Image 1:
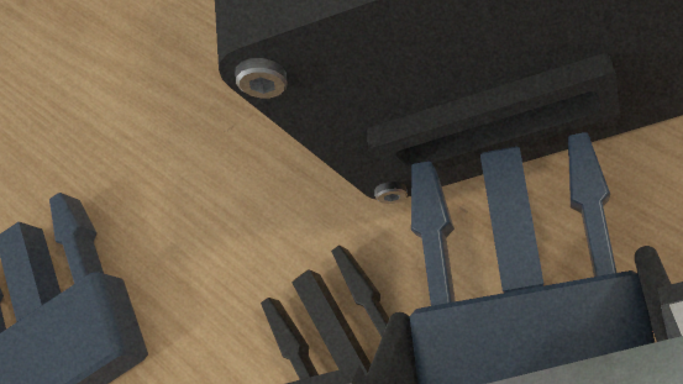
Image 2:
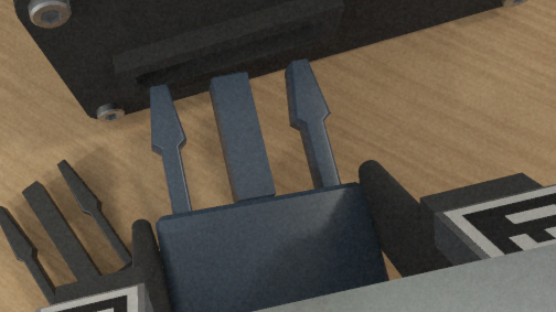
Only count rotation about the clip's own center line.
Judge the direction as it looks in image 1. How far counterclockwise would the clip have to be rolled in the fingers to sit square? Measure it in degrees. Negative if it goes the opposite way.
8
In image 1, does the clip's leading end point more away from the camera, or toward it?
Away
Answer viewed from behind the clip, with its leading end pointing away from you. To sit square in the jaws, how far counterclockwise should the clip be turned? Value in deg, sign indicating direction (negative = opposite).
8
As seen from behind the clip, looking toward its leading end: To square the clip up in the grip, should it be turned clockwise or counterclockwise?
Counterclockwise
